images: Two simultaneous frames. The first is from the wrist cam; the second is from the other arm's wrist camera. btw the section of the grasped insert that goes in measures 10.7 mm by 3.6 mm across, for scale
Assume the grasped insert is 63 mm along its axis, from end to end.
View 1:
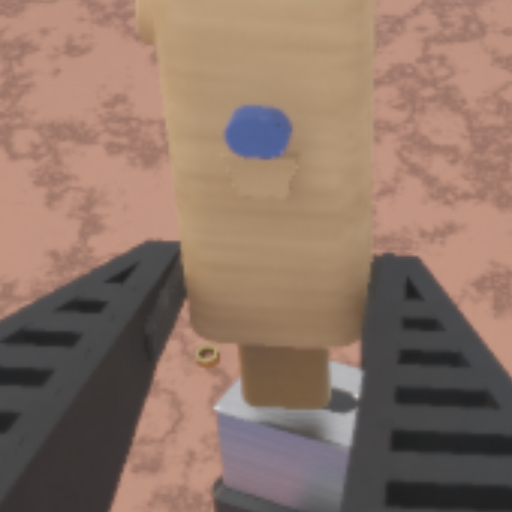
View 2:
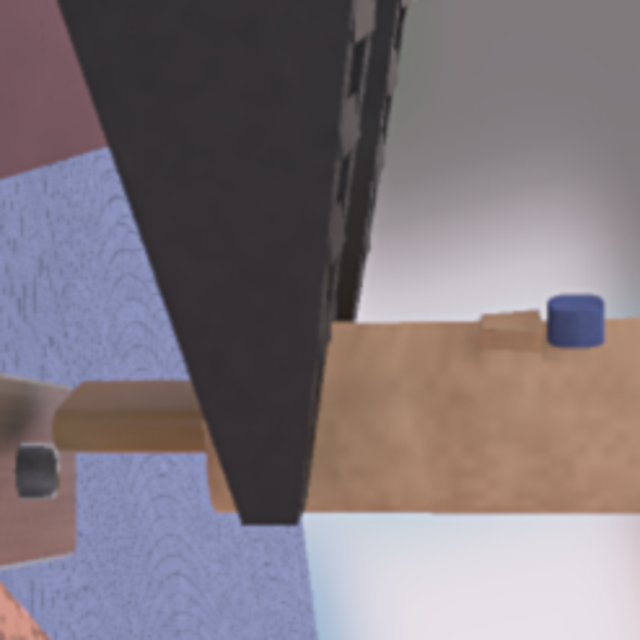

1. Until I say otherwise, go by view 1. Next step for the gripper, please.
Roll the grasped insert 19 degrees clockwise, as seen from its back end. Move the grasped insert 3.6 mm right and 3.0 mm to the far side. Then push it straight in.
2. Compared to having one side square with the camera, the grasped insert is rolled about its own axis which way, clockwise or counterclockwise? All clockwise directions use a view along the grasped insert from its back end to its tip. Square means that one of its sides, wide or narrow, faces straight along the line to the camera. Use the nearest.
Clockwise
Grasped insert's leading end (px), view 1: (286, 399)
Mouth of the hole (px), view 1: (316, 394)
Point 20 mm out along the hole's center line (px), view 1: (312, 261)
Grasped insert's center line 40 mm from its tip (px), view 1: (270, 89)
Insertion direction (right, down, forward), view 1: [-0.08, 0.82, 0.57]
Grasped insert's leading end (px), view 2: (70, 415)
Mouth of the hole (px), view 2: (38, 471)
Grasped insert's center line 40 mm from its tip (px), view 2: (593, 412)
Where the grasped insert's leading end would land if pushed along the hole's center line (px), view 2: (45, 416)
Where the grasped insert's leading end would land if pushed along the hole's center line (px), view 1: (287, 412)
